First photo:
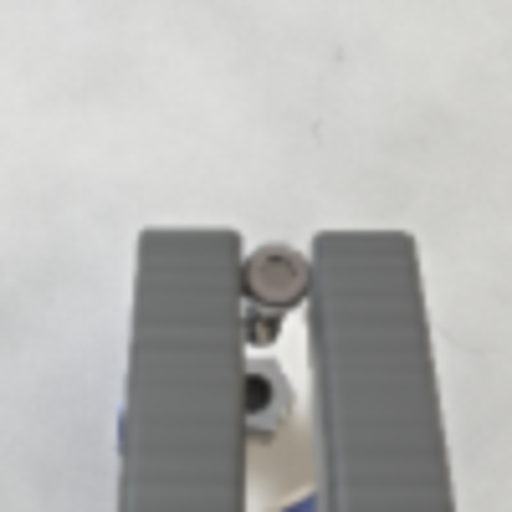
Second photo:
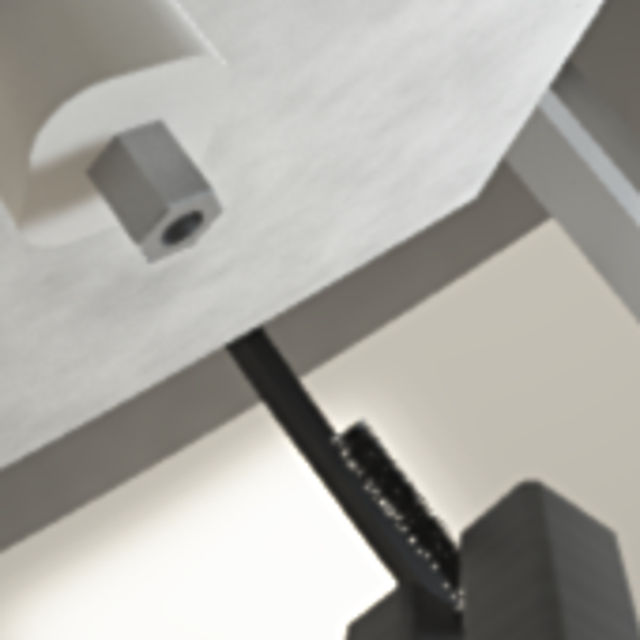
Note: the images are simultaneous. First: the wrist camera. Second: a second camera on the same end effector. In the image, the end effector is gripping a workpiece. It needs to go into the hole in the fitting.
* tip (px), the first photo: (260, 331)
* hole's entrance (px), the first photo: (252, 393)
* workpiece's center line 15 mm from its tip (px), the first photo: (269, 302)
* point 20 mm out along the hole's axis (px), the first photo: (257, 366)
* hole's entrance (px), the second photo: (182, 228)
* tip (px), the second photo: (348, 430)
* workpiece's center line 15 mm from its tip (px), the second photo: (428, 532)
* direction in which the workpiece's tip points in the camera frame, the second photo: [-0.61, -0.70, 0.38]
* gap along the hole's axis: 32.1 mm
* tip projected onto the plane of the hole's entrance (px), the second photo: (192, 228)
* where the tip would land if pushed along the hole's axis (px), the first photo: (252, 379)
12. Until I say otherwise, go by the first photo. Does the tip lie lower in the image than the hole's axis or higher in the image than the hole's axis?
higher
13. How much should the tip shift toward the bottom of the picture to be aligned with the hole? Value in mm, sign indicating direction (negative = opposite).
2.2
